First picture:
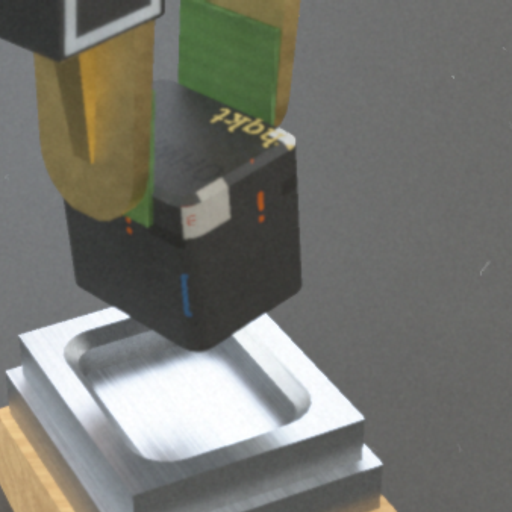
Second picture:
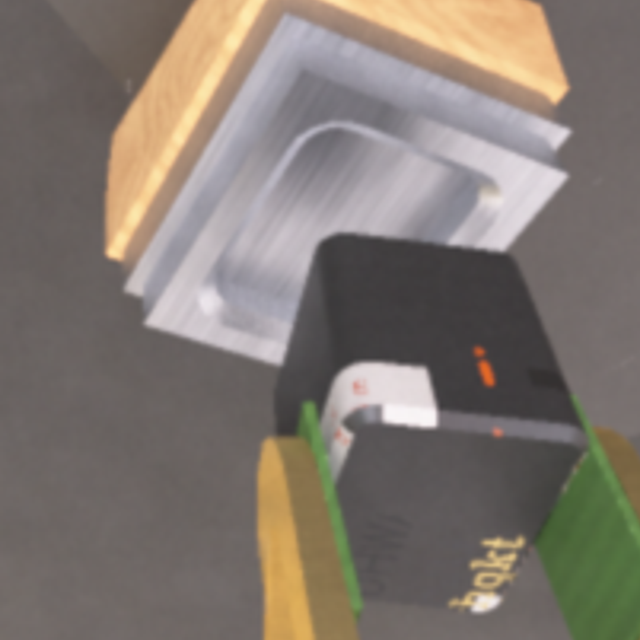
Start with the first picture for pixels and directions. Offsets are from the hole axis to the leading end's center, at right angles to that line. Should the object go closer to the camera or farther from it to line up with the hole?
Closer
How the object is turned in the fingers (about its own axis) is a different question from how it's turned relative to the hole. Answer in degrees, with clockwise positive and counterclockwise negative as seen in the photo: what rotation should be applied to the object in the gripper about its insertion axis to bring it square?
-5°
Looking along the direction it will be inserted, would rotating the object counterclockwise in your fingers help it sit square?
Yes
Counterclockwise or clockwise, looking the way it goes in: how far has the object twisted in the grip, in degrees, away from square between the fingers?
clockwise, 5 degrees
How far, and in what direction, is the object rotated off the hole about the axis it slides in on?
17 degrees counterclockwise
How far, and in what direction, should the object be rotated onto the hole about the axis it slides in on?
17 degrees clockwise
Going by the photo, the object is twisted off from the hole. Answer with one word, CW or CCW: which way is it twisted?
CCW
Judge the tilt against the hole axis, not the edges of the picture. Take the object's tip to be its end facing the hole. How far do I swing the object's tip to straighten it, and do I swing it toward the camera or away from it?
2°, toward the camera
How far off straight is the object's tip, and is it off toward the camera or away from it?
2°, away from the camera
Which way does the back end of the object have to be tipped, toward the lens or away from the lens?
Away from the lens
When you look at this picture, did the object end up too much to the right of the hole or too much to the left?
right
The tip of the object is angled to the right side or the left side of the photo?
It is angled to the right side.
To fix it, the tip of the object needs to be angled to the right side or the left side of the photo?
It needs to be angled to the left side.
